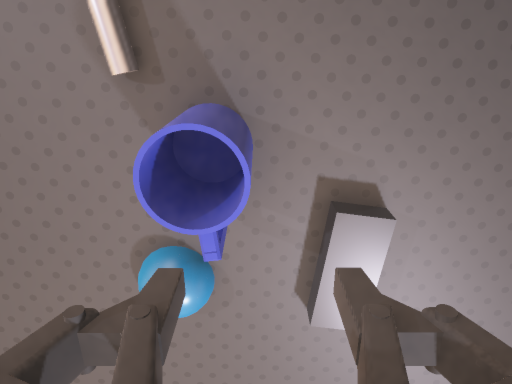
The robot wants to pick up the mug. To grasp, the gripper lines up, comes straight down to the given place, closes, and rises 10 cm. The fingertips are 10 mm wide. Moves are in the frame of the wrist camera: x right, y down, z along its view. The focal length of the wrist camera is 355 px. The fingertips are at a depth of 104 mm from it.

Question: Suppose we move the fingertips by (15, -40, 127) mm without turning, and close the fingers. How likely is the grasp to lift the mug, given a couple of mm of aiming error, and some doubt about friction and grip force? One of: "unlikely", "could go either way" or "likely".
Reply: could go either way
